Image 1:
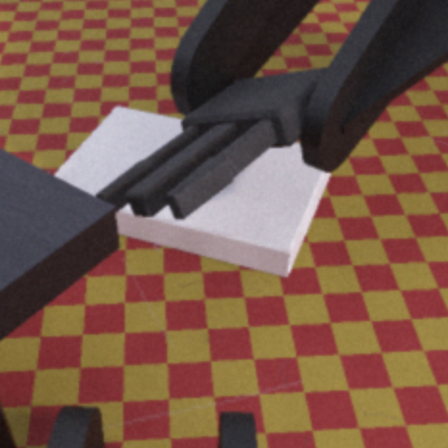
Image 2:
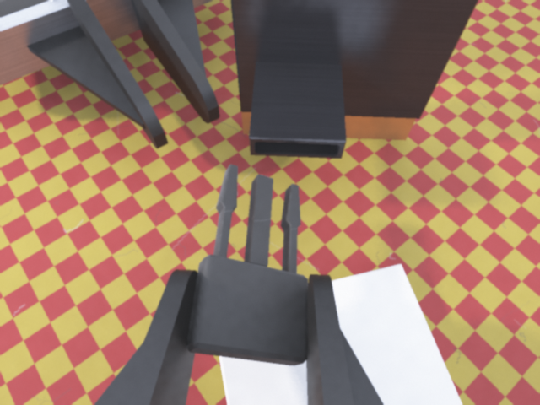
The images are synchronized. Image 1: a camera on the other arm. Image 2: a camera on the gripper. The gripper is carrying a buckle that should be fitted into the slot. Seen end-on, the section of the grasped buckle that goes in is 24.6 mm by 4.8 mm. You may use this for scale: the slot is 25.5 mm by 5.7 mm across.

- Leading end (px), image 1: [136, 206]
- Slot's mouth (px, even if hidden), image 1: [58, 194]
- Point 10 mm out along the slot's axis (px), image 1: [98, 168]
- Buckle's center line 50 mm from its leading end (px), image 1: [289, 89]
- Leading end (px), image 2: [262, 179]
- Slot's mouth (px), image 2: [296, 149]
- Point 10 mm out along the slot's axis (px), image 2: [296, 176]
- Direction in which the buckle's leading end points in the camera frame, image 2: [0.05, -0.85, 0.52]
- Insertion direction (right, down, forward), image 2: [0.04, -0.87, 0.49]
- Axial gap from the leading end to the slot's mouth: 0.9 cm
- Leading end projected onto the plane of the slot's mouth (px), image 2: [264, 154]
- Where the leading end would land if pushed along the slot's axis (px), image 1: [102, 232]
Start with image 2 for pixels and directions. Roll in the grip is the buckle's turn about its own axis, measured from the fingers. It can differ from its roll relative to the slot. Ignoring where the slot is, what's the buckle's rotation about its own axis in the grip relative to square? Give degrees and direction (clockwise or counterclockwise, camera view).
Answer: 25° clockwise
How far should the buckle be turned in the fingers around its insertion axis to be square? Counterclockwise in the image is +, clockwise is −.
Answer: 25°
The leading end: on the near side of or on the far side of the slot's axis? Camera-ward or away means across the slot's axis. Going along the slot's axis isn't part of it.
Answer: Far side
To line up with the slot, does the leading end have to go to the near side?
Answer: Yes
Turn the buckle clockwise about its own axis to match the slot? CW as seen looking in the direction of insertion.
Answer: No
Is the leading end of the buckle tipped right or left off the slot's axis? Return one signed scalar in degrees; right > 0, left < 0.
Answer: 1
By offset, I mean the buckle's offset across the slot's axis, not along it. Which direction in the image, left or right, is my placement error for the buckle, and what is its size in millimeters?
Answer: Left, 10 mm
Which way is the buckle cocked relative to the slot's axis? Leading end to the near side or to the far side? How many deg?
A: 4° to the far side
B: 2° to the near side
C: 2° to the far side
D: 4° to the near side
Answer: C
